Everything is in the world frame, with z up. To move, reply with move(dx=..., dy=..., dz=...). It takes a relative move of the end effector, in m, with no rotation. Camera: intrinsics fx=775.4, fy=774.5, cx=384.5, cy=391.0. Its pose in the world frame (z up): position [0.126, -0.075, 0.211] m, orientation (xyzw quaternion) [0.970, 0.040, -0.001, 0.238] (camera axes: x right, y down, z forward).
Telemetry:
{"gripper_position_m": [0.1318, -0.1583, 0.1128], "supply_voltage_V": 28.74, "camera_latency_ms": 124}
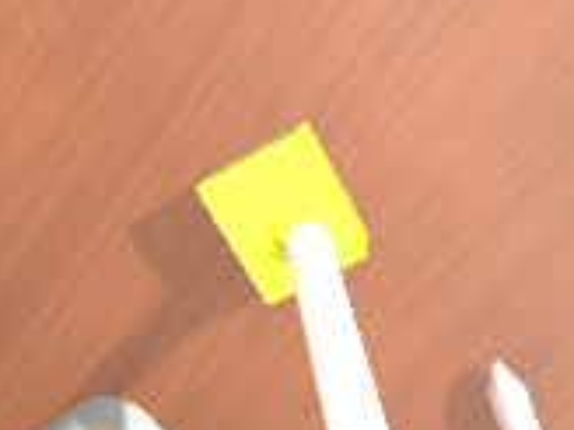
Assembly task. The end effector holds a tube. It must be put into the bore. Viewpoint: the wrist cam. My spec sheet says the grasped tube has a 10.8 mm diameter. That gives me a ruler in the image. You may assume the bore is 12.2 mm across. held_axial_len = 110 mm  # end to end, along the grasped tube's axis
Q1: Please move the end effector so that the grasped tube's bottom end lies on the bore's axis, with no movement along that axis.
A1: move(dx=-0.0056, dy=-0.0014, dz=0.0000)
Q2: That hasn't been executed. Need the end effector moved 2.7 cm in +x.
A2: move(dx=0.0270, dy=0.0000, dz=0.0000)
